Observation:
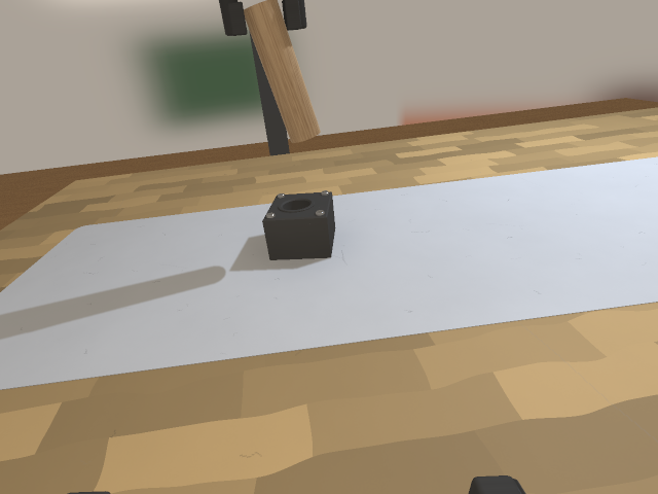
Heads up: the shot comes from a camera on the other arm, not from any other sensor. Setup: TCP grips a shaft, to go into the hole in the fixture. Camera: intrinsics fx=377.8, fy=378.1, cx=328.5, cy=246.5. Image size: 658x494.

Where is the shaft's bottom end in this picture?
(305, 136)
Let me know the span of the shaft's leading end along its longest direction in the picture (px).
31 px
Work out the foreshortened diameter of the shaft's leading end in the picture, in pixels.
7 px
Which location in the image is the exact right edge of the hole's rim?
(310, 202)
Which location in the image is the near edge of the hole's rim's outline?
(296, 209)
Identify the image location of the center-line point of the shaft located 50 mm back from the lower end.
(279, 61)
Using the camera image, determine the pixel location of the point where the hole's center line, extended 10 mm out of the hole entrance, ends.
(294, 192)
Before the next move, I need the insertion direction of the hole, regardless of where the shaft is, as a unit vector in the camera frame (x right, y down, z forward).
[0.09, 0.88, 0.47]
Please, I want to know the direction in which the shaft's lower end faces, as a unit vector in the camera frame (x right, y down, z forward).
[0.31, 0.82, 0.48]
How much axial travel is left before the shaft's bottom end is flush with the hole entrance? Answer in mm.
52.7 mm
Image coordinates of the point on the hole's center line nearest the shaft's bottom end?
(286, 136)
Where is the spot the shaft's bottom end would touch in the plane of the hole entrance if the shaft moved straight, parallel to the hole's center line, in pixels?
(314, 206)
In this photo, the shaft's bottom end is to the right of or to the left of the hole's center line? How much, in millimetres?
right, 13.6 mm
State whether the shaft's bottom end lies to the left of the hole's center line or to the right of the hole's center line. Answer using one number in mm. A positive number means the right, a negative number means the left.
13.6
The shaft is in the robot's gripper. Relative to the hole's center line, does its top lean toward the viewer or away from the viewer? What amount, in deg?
toward, 1°
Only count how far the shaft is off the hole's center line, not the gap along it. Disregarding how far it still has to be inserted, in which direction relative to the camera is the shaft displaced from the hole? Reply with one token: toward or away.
toward
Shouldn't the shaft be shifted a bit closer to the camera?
No
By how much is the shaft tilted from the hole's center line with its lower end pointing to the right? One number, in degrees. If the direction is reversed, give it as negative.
13
